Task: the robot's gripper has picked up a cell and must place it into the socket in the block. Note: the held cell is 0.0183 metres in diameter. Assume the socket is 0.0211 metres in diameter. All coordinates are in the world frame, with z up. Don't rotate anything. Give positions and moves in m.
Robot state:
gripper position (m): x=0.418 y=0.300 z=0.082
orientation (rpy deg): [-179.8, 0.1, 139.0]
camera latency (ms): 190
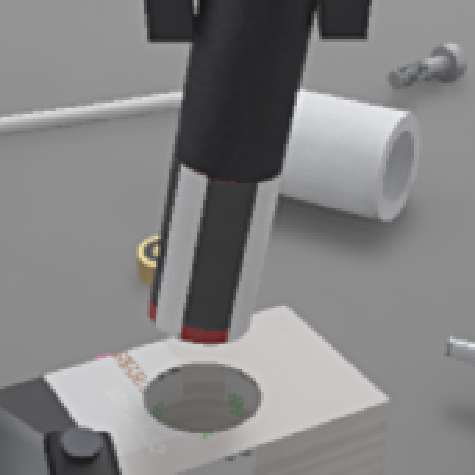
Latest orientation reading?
[-179.8, 0.1, 139.0]
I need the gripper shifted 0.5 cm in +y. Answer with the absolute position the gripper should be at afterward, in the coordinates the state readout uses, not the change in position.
x=0.418 y=0.305 z=0.082
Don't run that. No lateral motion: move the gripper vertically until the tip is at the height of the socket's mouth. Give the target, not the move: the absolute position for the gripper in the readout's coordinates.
x=0.418 y=0.300 z=0.070
